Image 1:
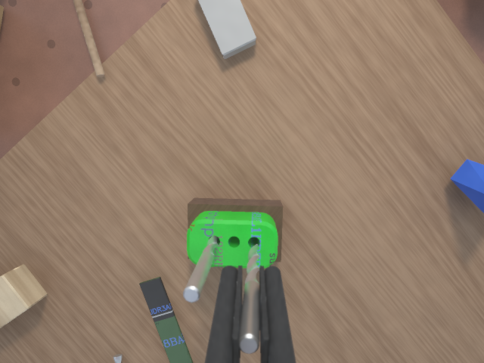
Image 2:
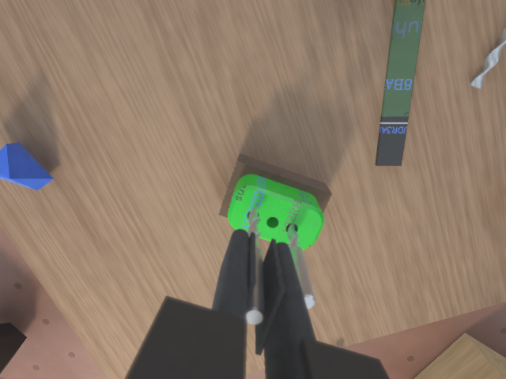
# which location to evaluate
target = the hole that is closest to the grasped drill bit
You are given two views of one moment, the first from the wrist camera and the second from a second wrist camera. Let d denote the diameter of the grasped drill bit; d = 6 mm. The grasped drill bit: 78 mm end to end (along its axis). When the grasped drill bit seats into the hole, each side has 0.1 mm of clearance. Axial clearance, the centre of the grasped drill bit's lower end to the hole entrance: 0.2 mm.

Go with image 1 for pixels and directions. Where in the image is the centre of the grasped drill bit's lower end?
(254, 249)
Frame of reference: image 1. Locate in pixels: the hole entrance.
(254, 242)
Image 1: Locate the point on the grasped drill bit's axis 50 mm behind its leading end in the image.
(251, 295)
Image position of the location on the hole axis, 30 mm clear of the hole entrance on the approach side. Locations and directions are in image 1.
(253, 264)
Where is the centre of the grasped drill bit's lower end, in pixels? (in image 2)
(254, 209)
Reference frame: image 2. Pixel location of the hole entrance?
(253, 216)
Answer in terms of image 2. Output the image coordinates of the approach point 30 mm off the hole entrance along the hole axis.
(251, 244)
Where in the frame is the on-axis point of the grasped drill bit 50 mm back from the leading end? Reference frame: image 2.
(254, 262)
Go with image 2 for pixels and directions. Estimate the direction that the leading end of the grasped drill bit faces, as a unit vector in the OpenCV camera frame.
[0.01, -0.32, 0.95]
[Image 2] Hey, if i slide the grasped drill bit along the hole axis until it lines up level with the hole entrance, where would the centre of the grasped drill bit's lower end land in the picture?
(254, 209)
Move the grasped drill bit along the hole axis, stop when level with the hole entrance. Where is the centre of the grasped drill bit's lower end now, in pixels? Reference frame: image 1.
(254, 249)
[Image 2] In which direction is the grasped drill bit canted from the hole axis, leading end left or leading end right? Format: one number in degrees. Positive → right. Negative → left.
-1
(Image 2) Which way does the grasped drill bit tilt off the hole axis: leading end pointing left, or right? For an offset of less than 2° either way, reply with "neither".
neither
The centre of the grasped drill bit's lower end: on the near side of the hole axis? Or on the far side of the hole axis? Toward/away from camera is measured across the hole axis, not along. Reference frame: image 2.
near side
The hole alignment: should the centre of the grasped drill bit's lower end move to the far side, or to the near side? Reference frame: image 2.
far side
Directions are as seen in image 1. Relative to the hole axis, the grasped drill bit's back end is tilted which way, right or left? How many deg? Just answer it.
left, 1°
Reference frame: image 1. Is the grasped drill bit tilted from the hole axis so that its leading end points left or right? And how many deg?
right, 1°
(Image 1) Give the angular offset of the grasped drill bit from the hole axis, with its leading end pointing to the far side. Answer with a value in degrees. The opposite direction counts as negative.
0
